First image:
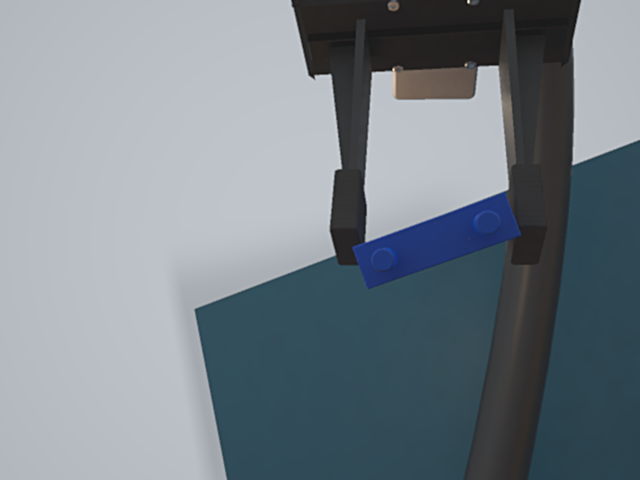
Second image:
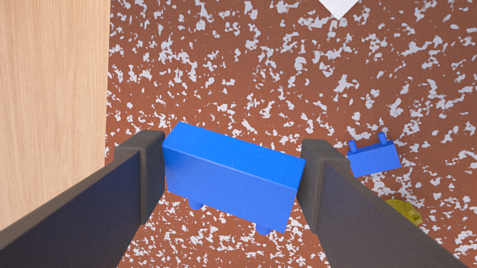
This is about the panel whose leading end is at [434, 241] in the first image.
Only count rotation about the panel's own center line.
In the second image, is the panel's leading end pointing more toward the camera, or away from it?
away
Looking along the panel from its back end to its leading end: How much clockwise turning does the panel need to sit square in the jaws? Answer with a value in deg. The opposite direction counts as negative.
-19.3
